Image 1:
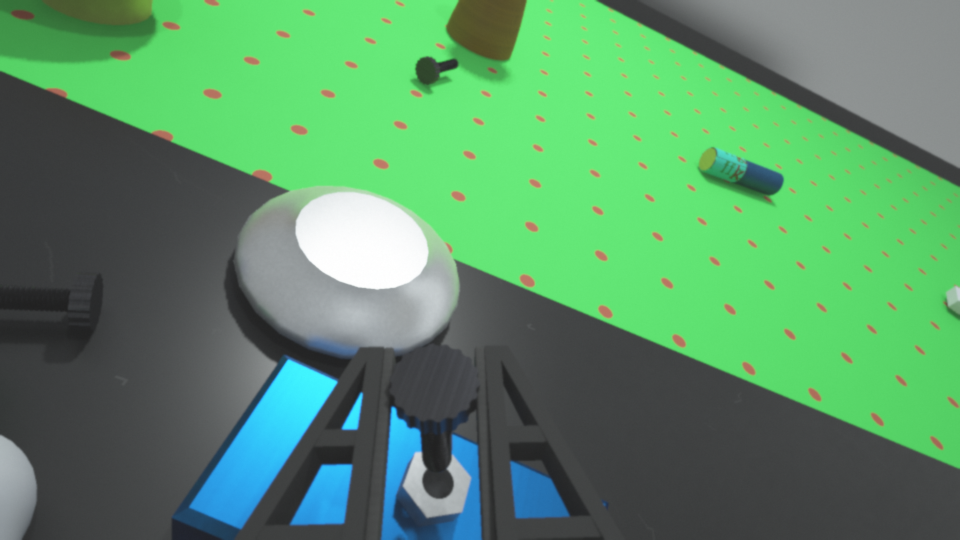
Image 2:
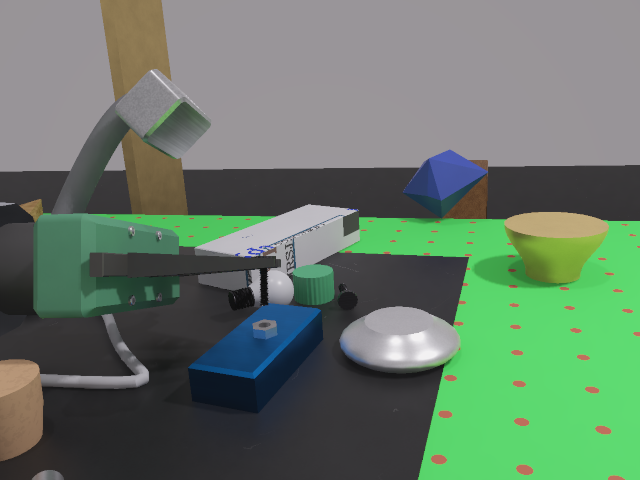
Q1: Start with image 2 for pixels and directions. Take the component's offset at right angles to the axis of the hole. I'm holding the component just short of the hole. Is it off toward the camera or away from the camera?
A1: It's off away from the camera.

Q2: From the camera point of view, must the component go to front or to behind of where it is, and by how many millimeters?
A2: To front, 3 mm

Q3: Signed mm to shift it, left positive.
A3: 1 mm

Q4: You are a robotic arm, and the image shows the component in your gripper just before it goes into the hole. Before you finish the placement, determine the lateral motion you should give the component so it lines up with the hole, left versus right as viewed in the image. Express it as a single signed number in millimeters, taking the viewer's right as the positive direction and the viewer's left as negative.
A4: -1 mm

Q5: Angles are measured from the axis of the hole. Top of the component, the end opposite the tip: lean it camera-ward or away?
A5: Camera-ward

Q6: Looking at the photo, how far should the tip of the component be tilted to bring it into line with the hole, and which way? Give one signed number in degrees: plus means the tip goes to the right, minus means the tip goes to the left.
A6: 4°
